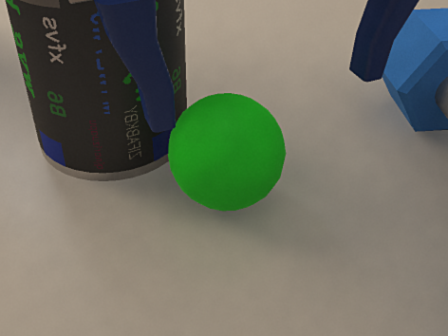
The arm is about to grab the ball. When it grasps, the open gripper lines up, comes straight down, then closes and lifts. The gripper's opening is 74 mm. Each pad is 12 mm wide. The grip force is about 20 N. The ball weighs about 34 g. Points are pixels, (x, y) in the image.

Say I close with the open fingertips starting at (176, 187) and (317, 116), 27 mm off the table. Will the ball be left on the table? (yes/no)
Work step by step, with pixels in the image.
Way in: clear.
The fingers overlap it by 20 mm from their tips.
Width at the pads: 44 mm
Once gripped, the pads press on it about 20° from head-on.
Weight: about 34 g
Center of mass: (226, 151), 8 mm horizontally from the middle of where it's gripped
The pads can hold that.
Answer: no
